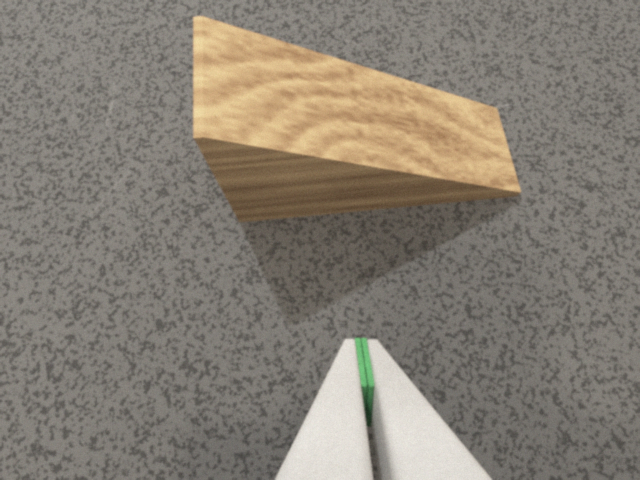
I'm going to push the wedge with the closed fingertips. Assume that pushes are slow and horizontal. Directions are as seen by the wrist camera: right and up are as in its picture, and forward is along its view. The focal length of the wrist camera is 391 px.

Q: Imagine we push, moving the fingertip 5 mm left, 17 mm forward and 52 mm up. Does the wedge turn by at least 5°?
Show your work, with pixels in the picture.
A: The push goes from (359, 357) to (338, 162).
In the picture, it goes mostly up.
The center of mass is at (335, 141). Projected to the push's height, it's at (334, 147).
The push's line passes through the center of mass.
Pushing up, through the center of mass, slides it with almost no turn.
Answer: No

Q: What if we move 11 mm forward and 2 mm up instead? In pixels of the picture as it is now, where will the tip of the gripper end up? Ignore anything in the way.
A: (355, 339)
